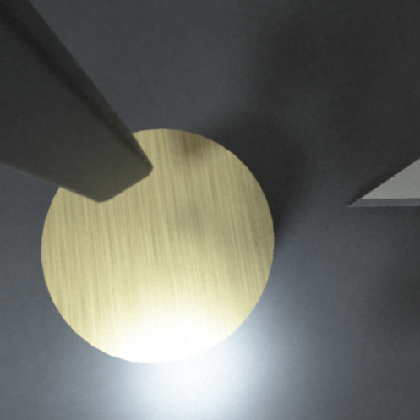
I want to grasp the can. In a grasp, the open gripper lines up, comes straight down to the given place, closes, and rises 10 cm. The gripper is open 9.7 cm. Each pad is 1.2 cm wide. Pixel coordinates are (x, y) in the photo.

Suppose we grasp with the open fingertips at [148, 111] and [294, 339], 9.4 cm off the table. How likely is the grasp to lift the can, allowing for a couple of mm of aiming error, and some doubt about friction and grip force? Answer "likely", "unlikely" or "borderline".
borderline
